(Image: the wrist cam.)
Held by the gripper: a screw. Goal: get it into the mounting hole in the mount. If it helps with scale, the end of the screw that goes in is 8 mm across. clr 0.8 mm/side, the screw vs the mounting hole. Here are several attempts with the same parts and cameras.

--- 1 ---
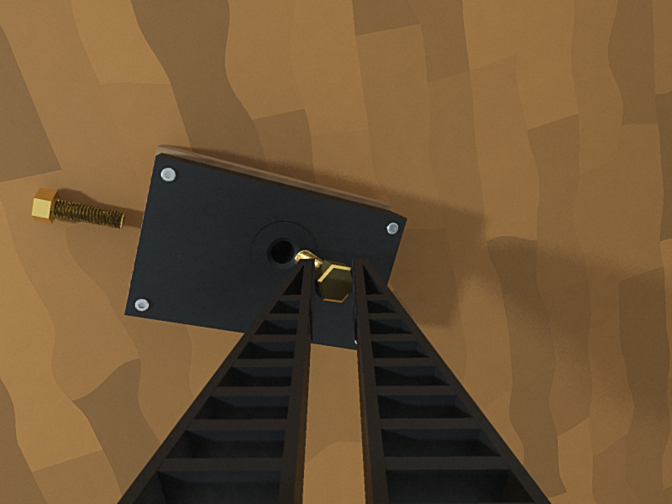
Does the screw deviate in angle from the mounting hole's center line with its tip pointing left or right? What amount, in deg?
left, 9°
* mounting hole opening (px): (283, 253)
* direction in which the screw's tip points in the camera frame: [-0.39, -0.23, 0.89]

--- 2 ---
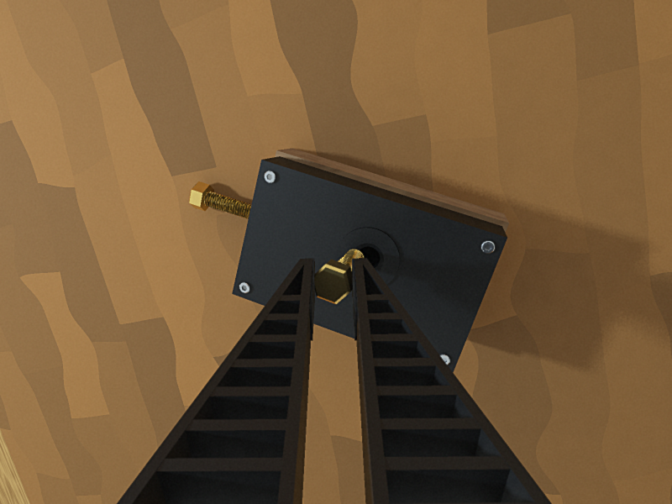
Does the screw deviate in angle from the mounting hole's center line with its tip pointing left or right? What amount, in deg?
right, 3°
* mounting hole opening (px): (367, 259)
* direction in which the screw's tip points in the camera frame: [0.28, -0.25, 0.93]

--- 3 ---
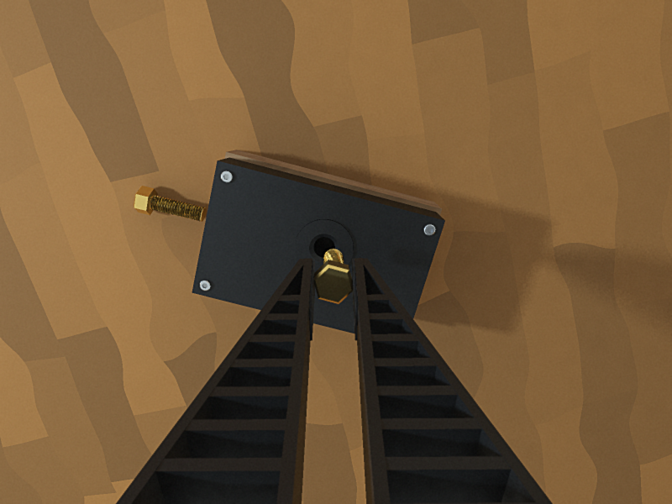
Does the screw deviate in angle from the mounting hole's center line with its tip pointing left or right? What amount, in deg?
left, 2°
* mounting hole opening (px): (324, 248)
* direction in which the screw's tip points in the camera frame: [0.00, -0.25, 0.97]

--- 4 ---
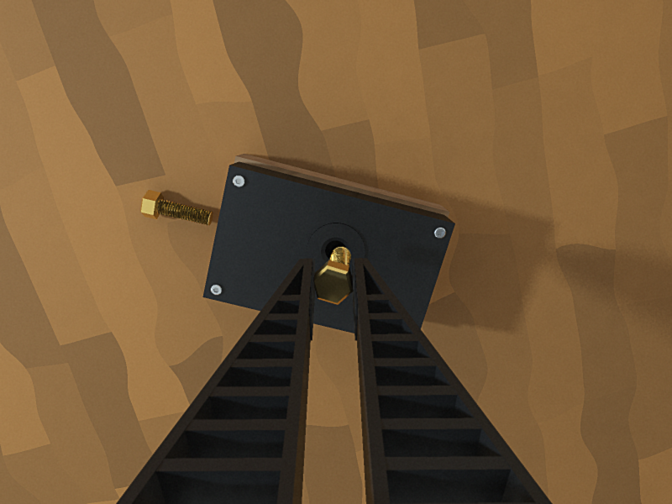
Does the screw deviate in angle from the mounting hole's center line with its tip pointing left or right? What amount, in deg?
right, 6°
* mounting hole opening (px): (335, 251)
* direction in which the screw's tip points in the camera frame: [0.10, -0.29, 0.95]

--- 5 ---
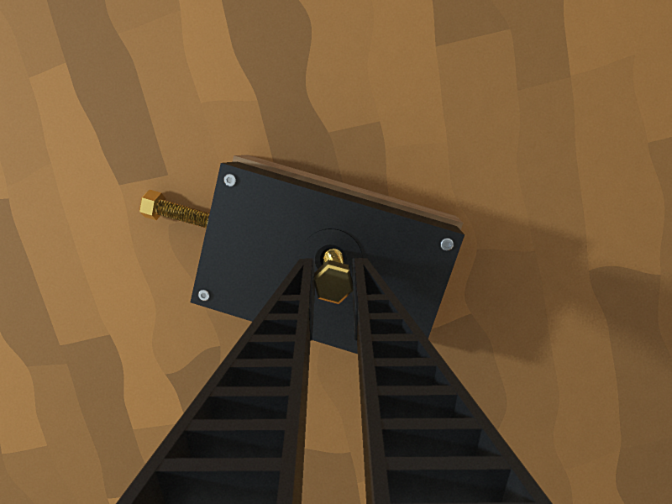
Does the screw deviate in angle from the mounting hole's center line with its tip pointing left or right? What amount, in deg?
left, 6°
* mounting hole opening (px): (330, 260)
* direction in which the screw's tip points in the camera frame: [0.00, -0.25, 0.97]

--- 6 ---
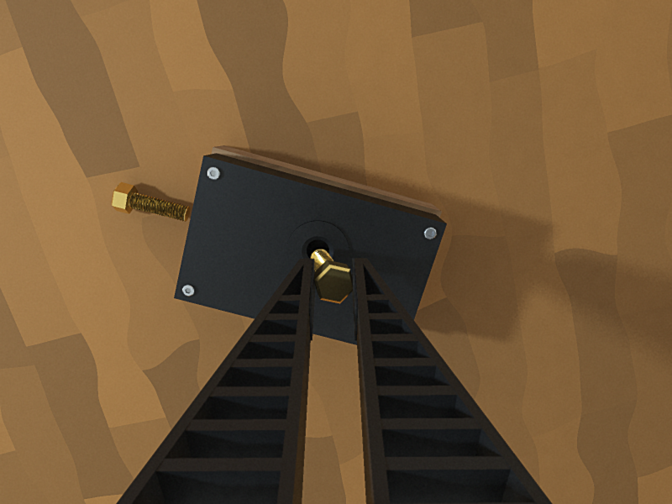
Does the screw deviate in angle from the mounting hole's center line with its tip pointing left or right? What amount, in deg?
left, 10°
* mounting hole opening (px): (317, 251)
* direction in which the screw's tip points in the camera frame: [-0.18, -0.25, 0.95]

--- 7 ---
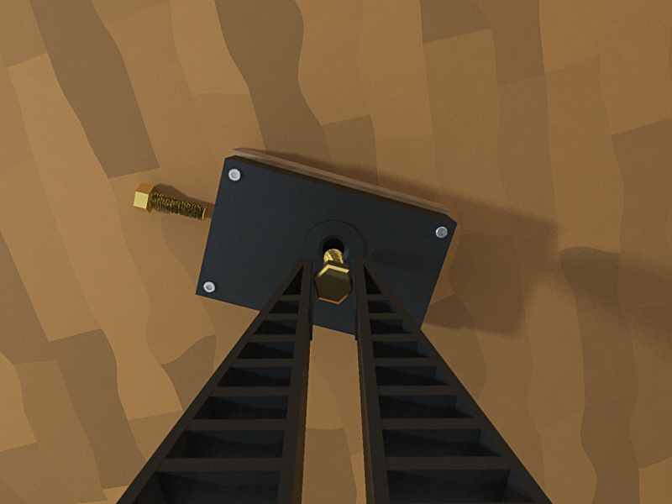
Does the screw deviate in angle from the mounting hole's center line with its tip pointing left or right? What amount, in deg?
0°
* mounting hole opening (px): (333, 250)
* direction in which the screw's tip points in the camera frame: [0.00, -0.25, 0.97]

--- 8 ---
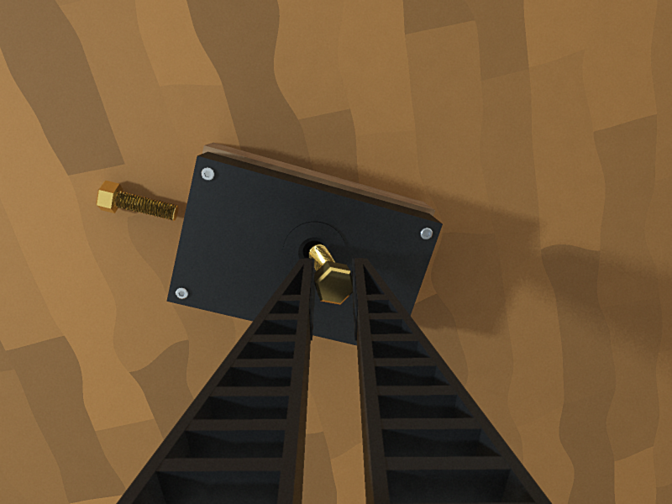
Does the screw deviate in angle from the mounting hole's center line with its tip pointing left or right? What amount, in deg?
left, 8°
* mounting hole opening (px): (314, 252)
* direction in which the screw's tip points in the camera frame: [-0.20, -0.32, 0.92]
